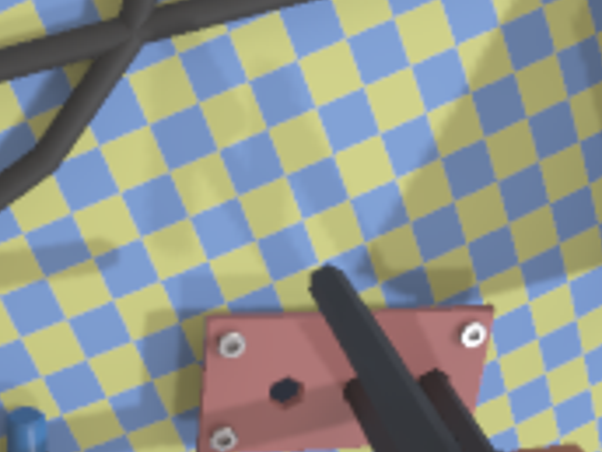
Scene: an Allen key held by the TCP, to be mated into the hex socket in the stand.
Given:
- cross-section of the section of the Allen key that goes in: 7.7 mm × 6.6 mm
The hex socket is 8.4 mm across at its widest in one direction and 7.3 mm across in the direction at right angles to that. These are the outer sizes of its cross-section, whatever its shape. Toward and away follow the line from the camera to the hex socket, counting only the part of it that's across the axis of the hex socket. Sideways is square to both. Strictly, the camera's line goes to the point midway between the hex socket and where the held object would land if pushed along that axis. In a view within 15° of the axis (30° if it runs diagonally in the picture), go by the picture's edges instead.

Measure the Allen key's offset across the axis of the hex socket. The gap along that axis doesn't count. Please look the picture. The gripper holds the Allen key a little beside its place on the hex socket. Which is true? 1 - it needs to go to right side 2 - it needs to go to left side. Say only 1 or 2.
2
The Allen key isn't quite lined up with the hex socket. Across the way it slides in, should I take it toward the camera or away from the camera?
away
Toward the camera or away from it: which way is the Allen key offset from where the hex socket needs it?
Toward
